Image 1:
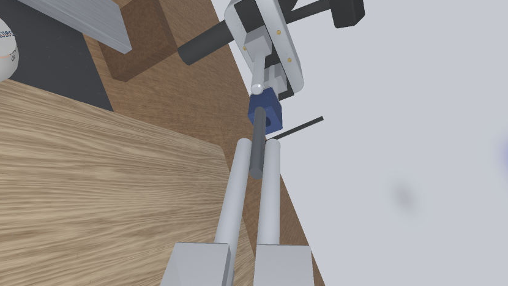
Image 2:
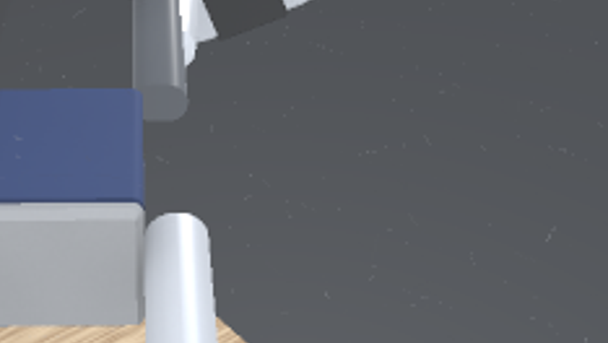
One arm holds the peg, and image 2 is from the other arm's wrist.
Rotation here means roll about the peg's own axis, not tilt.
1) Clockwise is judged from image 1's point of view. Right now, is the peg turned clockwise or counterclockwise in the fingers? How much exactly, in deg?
24 deg counterclockwise
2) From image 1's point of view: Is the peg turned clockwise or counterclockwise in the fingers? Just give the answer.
Counterclockwise
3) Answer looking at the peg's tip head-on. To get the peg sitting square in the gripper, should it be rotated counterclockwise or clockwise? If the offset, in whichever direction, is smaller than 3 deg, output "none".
Counterclockwise
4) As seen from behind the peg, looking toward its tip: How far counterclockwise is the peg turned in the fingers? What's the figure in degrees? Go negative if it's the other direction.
24
